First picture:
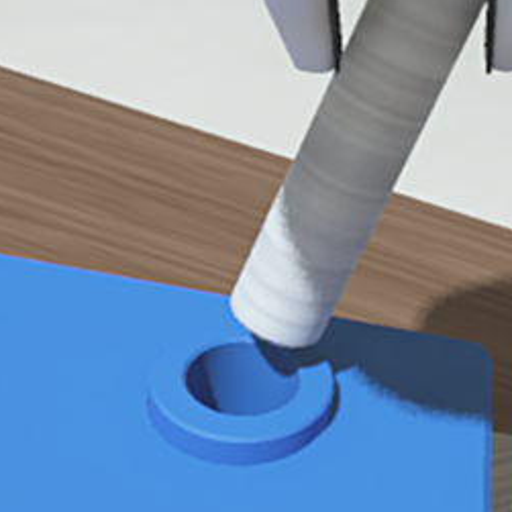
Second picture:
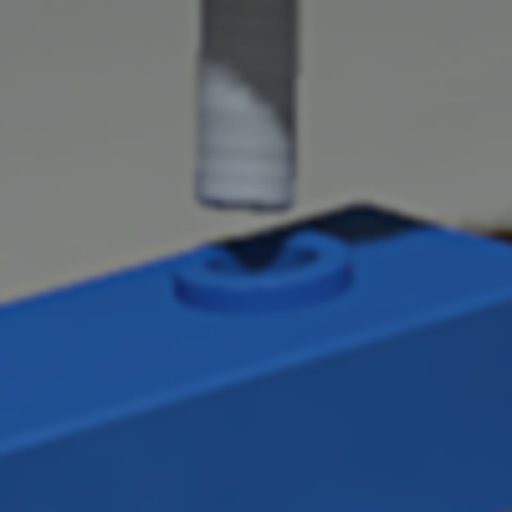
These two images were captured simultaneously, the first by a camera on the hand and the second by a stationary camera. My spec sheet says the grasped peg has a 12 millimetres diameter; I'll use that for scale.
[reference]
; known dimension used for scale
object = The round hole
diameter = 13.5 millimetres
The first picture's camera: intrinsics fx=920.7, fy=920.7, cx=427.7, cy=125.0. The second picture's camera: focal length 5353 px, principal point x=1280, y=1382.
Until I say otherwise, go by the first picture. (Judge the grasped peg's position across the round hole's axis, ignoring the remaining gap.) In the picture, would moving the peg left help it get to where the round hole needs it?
Yes
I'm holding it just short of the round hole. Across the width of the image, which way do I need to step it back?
To the left.
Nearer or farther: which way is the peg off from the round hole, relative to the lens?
Farther
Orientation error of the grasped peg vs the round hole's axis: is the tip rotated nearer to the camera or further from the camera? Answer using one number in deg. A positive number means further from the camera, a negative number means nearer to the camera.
-5.0
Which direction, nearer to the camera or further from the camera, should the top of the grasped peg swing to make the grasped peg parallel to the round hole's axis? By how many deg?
5.0° nearer
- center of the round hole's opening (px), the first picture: x=243, y=374
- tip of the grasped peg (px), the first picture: x=273, y=321
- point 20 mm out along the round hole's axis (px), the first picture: x=260, y=230
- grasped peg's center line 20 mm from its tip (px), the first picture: x=339, y=182
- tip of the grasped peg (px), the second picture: x=245, y=209
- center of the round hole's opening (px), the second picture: x=261, y=257
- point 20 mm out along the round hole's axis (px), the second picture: x=241, y=94
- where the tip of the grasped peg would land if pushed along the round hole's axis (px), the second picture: x=249, y=245
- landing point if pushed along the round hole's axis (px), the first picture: x=270, y=351
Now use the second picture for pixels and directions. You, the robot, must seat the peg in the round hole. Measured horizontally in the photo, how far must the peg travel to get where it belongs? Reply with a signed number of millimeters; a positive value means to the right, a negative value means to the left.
+1 mm
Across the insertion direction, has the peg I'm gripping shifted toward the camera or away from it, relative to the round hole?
It has shifted away from the camera.
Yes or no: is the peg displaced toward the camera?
No
